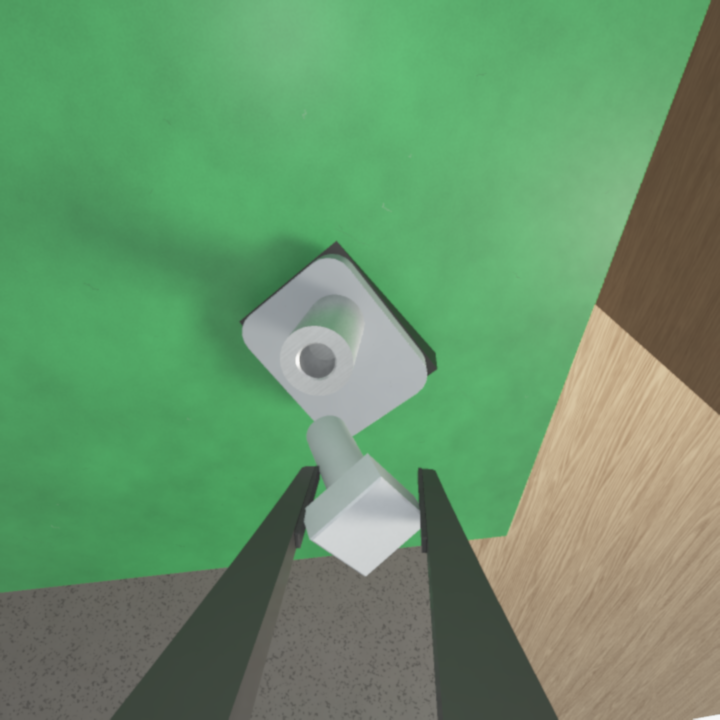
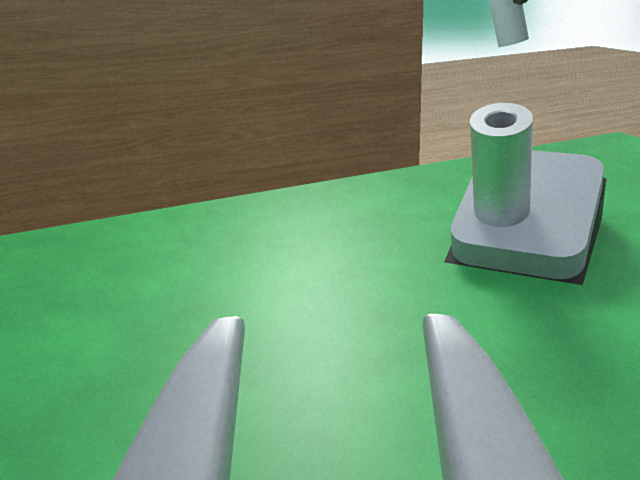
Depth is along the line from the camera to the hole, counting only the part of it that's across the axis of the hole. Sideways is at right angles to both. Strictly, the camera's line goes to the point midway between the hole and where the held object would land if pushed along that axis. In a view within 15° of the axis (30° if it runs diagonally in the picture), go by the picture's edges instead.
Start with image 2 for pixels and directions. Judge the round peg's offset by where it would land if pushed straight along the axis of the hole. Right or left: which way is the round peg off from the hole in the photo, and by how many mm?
Right, 5.5 mm
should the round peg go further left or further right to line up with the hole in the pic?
further left
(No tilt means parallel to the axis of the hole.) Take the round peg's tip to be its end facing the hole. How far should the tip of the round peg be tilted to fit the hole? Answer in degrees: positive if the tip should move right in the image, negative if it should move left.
-11°
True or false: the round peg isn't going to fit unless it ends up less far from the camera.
True
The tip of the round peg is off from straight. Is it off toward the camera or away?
toward
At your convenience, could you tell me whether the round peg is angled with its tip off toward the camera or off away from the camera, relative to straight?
Toward
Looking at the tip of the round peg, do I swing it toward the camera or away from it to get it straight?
Away
